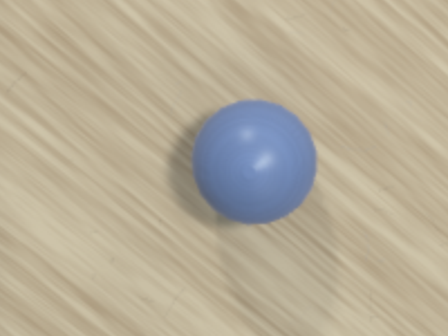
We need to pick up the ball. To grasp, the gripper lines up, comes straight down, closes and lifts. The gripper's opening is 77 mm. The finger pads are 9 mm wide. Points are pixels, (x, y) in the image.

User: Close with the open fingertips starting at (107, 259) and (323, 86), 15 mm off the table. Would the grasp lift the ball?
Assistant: Yes
